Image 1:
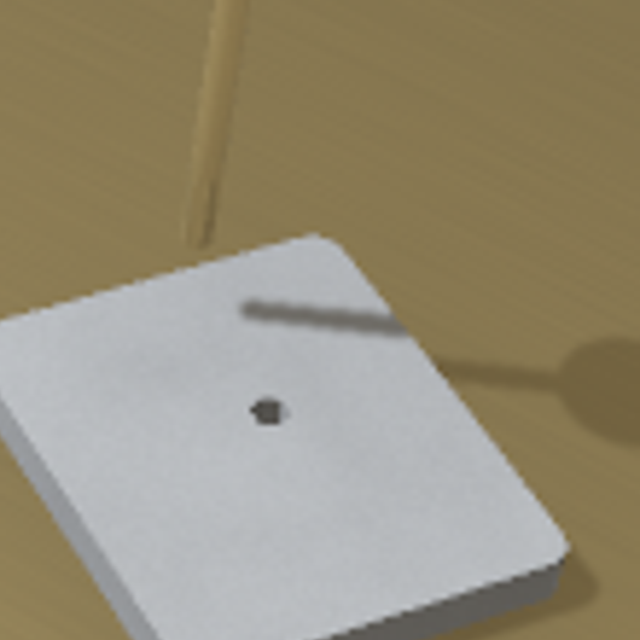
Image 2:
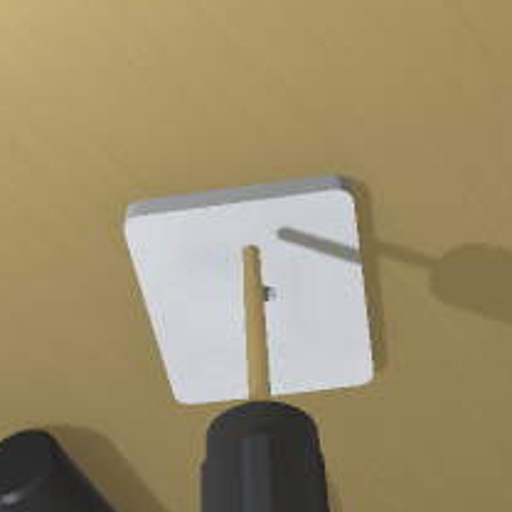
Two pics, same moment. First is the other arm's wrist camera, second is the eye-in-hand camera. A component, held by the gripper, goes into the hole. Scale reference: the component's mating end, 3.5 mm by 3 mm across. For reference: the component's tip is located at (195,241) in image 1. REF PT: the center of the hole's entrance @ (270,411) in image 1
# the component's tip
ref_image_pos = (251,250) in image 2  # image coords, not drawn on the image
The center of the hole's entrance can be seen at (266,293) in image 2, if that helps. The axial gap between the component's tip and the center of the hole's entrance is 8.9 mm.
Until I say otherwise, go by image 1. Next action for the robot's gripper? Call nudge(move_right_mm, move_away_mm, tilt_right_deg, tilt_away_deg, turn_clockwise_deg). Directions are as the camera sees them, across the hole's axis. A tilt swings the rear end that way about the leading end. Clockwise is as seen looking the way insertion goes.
nudge(10.0, -15.2, -2, -1, -11)
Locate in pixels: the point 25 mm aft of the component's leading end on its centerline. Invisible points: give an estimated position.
(224,56)
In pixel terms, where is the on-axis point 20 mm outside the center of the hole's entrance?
(289,269)
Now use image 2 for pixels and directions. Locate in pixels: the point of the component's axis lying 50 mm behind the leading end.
(263,461)
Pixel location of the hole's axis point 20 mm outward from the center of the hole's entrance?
(267,362)
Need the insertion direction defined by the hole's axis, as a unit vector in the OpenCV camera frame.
[0.04, -0.54, 0.84]
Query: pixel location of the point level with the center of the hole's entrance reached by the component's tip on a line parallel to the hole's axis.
(251,222)
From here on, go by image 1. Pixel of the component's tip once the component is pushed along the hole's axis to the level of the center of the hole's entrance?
(188,303)
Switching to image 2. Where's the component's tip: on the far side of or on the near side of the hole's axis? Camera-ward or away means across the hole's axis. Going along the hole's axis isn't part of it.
near side
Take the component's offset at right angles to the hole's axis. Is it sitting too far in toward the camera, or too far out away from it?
Too far in toward the camera
